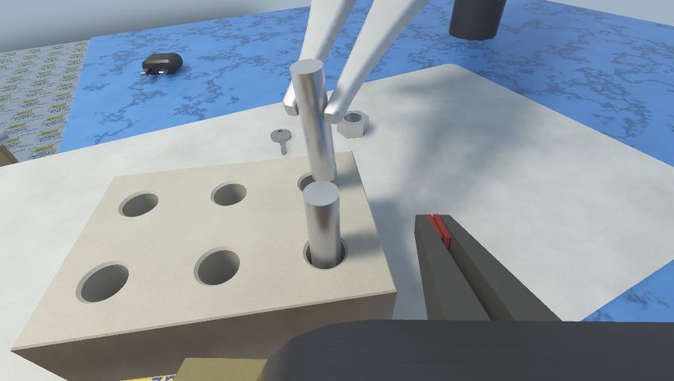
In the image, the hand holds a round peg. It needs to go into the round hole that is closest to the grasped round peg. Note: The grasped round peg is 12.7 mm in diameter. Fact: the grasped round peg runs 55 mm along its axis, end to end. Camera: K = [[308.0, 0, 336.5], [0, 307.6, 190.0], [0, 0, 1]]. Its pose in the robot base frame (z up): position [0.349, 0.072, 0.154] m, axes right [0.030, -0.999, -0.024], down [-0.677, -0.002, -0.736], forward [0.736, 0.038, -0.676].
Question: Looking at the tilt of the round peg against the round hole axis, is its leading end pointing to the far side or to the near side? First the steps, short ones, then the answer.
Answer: If it were straight, the round peg would be seen about 51° from end-on
It's seen about 48° from end-on
Its rear end leans 51 - 48 = 3° to the near side, so its leading end points to the far side
Answer: Far side

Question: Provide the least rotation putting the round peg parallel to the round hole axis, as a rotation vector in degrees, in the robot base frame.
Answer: [4, 3, 0]

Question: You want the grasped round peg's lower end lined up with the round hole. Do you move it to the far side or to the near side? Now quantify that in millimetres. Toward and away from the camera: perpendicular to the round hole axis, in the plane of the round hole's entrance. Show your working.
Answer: Leading end at (324, 173), round hole at (315, 182)
Gap along the axis ≈ 6.9 mm
Pushed straight in, it lands at (325, 184)
Its miss has a component of 2.3 px to the near side
Scale that way ≈ 1.27 px/mm
Offset = 2.3 / 1.27 = 1.8 mm
Answer: Far side, 1.8 mm

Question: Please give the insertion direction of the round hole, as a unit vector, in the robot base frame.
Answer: [0.00, 0.00, -1.00]

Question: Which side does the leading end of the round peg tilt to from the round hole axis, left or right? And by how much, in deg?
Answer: Right, 4 degrees

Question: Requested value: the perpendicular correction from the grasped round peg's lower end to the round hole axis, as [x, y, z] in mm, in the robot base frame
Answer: [1.2, 5.2, 0.0]

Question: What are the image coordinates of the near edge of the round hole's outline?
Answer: (316, 193)

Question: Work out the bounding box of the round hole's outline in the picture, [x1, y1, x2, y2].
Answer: [299, 172, 331, 193]

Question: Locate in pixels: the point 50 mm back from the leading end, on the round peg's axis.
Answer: (308, 79)

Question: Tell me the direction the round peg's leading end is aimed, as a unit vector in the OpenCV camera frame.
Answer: [0.10, 0.69, 0.72]

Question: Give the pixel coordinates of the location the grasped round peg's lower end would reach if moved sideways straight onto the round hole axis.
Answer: (314, 172)
